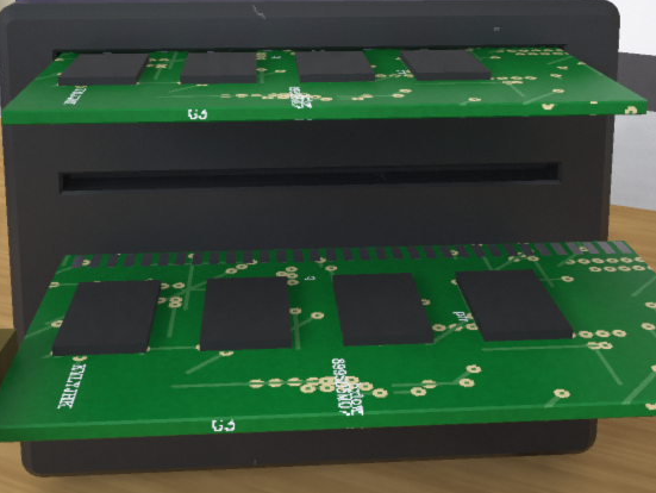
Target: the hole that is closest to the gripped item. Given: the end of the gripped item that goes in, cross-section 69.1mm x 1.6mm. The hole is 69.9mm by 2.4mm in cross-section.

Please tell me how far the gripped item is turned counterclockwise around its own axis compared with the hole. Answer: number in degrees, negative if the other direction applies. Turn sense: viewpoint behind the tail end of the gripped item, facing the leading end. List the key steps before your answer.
Across its leading end, its midline runs from [76, 260] to [612, 246]
Matched to the hole, that would run from [76, 260] to [612, 246]
So it's rolled about 0°
=> 0
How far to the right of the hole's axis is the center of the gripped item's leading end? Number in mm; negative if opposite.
2.3
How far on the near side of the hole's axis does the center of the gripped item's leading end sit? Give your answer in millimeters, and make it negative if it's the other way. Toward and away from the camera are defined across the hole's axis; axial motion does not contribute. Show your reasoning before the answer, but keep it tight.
Leading end at [350, 253], hole at [315, 178]
Gap along the axis ≈ 17.5 mm
Pushed straight in, it lands at [338, 204]
Its miss has a component of 30.1 px to the far side
Scale that way ≈ 6.77 px/mm
Offset = 30.1 / 6.77 = 4.4 mm
=> -4.4
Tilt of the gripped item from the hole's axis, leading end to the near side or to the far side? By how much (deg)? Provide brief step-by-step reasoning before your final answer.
If it were straight, the gripped item would be seen about 23° from end-on
It's seen about 24° from end-on
Its tail end leans 24 - 23 = 1° to the far side, so its leading end points to the near side
=> Near side, 1°
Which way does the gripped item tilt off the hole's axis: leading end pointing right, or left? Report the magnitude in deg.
0°
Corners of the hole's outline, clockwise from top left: [66, 175], [555, 165], [554, 181], [67, 192]
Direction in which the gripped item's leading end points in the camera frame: [-0.07, -0.18, 0.98]
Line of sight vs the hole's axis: 19°
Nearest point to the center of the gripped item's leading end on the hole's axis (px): [324, 224]
